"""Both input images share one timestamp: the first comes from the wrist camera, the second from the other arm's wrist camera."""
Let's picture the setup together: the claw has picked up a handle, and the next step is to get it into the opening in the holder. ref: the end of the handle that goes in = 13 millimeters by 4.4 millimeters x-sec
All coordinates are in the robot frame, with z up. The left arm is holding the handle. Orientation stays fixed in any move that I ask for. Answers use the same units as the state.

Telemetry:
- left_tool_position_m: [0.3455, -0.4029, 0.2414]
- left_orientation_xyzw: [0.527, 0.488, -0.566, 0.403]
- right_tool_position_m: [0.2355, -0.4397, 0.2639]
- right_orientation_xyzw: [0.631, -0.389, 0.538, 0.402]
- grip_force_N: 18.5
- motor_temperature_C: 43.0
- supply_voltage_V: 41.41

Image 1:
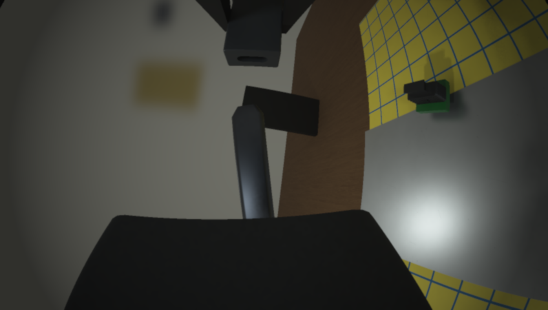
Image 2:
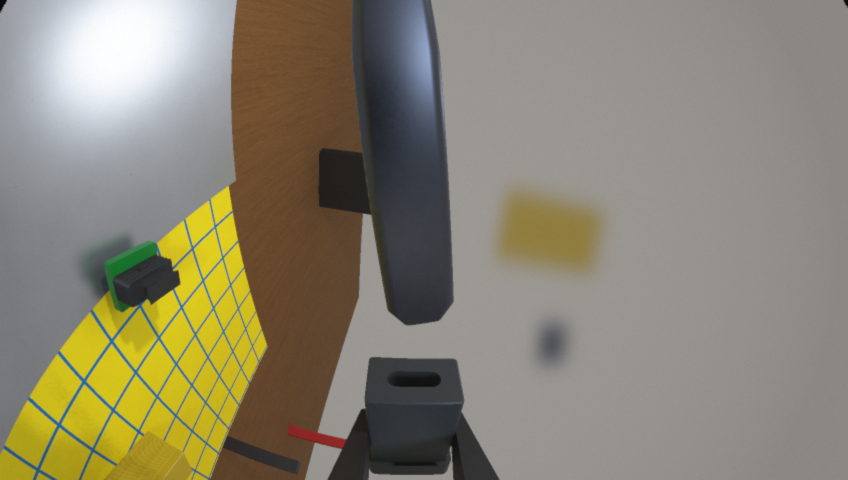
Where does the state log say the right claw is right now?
[0.2355, -0.4397, 0.2639]
